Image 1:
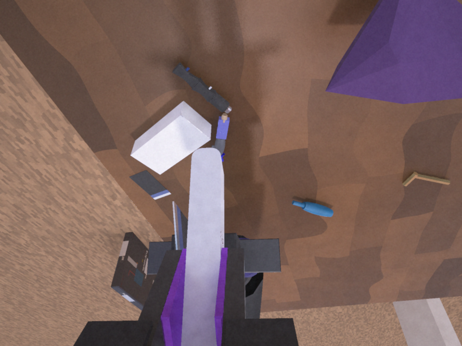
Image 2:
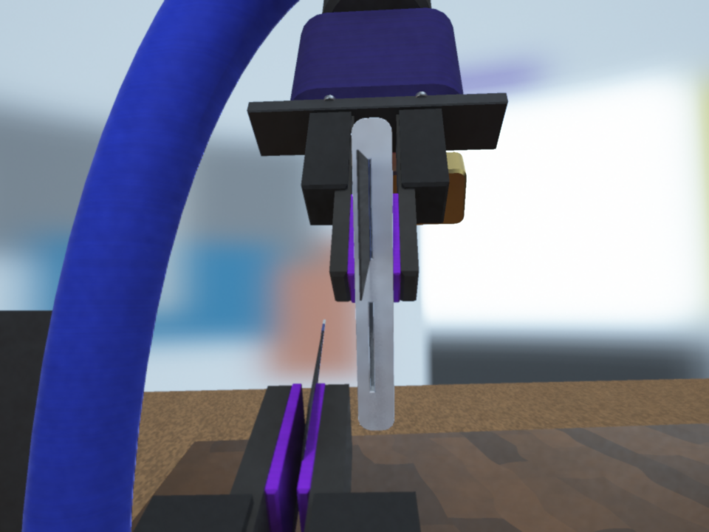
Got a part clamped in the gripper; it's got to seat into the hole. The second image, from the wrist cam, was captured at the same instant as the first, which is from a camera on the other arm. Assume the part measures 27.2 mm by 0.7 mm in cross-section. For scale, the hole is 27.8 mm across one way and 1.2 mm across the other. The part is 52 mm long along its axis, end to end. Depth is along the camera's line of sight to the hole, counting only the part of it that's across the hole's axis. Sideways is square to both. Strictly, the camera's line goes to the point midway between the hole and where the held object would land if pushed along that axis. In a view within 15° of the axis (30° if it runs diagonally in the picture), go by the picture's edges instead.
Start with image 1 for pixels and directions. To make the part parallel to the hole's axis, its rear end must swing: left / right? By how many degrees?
Left, 3°
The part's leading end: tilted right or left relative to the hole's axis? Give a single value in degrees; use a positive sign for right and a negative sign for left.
-3
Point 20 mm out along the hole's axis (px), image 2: (369, 376)
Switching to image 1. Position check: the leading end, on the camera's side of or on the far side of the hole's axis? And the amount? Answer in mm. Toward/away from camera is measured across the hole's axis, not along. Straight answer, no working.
Far side, 9.3 mm
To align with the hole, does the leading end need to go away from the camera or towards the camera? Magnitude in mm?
Towards, 9.3 mm
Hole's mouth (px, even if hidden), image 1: (207, 228)
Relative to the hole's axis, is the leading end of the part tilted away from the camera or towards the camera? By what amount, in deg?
Away, 3°
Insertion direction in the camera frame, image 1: [-0.05, -0.46, -0.88]
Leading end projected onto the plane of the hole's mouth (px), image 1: (170, 224)
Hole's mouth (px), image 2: (371, 348)
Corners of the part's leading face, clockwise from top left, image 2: (323, 321), (325, 321), (314, 409), (312, 409)
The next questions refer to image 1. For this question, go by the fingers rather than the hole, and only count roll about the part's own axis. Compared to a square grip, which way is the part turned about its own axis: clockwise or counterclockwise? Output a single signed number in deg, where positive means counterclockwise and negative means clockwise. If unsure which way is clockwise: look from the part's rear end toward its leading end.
-9
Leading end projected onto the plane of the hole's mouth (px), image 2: (323, 354)
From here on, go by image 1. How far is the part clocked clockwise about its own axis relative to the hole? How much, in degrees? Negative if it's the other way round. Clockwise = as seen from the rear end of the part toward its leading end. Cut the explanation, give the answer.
9
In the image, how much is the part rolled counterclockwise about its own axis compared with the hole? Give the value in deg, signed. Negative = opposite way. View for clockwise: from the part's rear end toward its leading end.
-9
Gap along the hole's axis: 8.7 mm
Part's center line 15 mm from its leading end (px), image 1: (184, 240)
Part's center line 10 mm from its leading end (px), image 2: (316, 380)
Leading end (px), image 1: (175, 230)
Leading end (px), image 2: (318, 365)
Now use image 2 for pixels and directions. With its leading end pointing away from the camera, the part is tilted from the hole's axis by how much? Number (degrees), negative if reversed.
2
